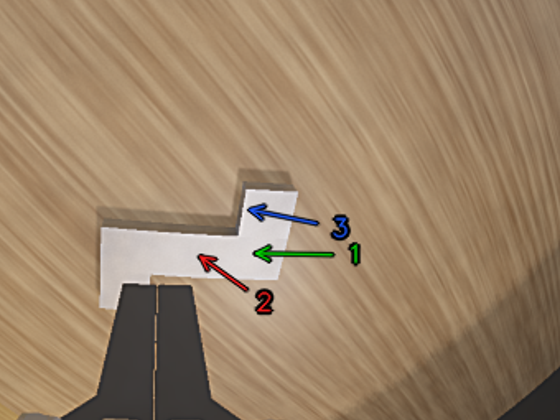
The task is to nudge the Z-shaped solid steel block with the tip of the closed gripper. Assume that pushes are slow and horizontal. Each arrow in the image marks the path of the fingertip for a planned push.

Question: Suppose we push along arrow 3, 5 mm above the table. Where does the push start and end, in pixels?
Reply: From [316, 223] to [250, 209]

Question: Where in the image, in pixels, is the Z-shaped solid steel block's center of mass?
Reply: [193, 251]

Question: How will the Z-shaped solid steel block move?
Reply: It slides, and turns counterclockwise by about 15° (seen from above).
